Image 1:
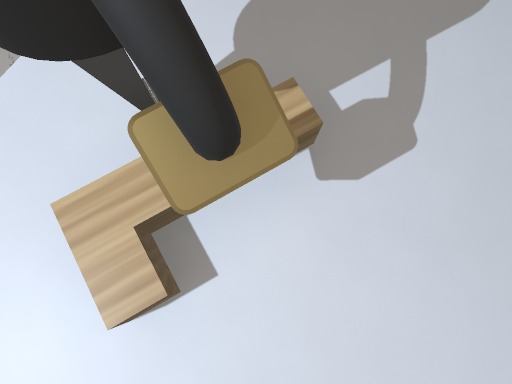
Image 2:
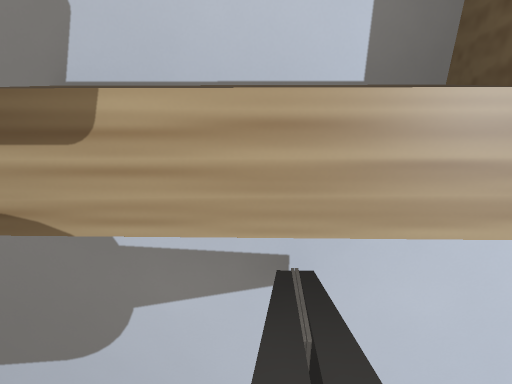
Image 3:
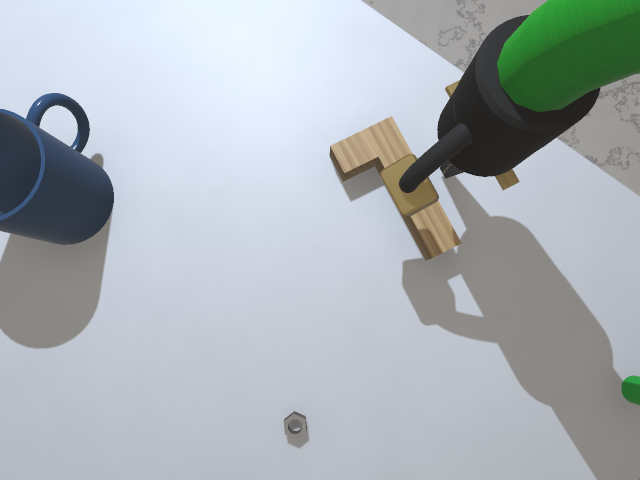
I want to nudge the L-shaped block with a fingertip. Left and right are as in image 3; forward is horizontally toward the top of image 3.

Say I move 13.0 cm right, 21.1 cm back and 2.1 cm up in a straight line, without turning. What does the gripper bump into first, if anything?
Nothing
